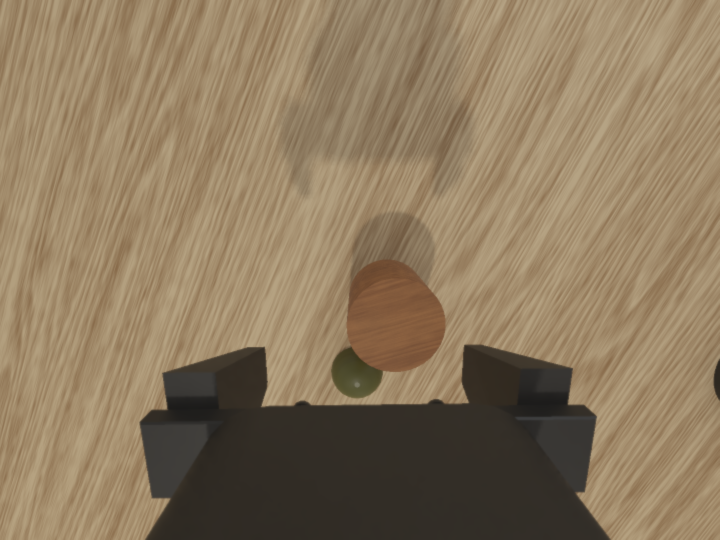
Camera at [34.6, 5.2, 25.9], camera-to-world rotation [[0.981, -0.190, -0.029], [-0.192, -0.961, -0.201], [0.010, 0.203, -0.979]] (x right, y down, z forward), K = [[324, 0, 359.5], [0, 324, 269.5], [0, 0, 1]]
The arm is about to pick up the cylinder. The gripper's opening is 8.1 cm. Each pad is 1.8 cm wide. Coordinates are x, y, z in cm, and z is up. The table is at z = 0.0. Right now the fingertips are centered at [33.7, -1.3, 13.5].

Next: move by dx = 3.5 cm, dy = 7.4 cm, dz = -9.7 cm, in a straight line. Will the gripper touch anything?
No.

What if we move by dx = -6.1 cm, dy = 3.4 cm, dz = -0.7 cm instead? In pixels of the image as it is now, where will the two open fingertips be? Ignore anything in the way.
[109, 311] and [302, 309]

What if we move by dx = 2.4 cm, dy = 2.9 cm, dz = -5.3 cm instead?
[321, 263] and [467, 262]

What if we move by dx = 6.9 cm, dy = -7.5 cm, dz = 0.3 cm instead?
[458, 494] and [640, 491]

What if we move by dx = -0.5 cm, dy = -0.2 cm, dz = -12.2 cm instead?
[303, 291] and [406, 290]

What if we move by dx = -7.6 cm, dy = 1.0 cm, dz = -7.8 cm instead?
[181, 314] and [306, 313]

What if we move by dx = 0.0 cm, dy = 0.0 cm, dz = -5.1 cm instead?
[291, 321] and [433, 320]

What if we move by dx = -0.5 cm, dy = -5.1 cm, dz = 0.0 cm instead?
[283, 472] and [465, 469]

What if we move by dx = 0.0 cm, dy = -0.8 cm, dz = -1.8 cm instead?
[281, 362] and [452, 360]
